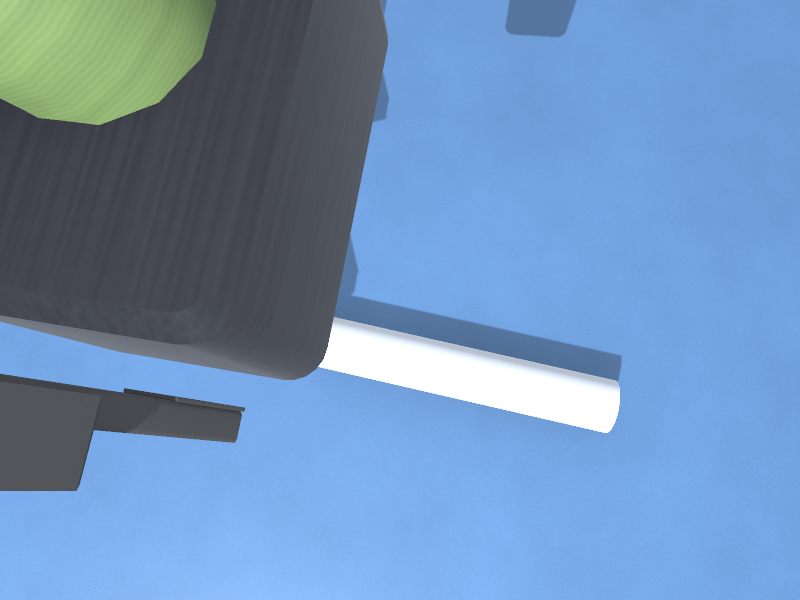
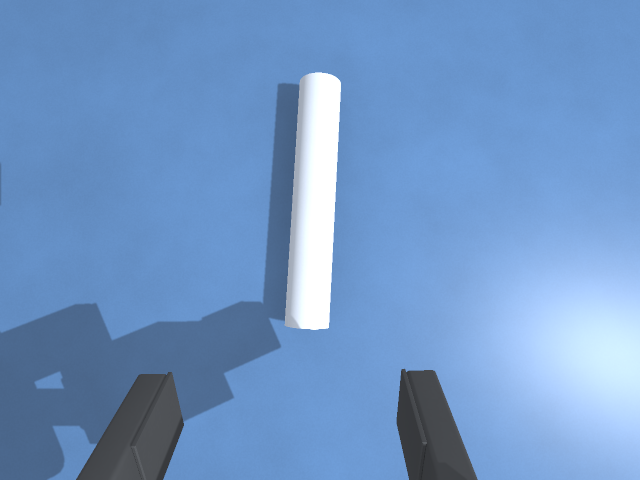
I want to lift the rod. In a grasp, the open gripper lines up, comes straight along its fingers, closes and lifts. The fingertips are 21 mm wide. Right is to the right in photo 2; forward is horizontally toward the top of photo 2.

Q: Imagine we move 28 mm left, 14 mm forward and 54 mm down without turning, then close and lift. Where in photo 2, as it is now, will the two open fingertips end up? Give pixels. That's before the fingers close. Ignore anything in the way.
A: (162, 325) and (307, 323)

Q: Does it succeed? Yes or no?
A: No
